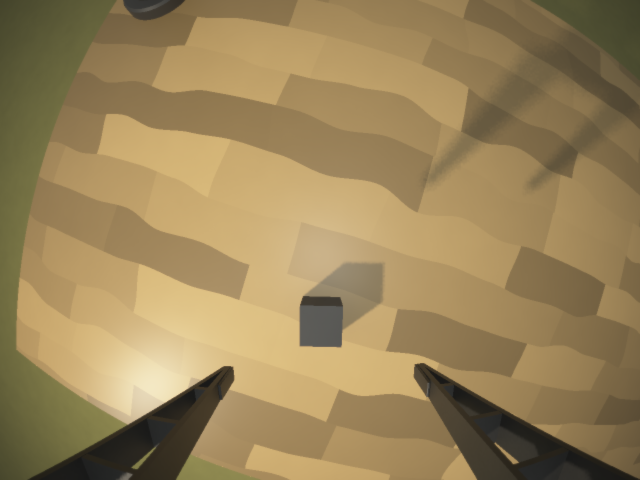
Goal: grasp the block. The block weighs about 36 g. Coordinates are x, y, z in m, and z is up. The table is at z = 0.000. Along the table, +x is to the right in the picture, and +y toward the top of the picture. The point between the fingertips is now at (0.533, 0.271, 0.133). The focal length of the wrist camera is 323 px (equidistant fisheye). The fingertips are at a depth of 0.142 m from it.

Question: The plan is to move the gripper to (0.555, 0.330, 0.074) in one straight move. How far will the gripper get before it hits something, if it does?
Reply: All the way
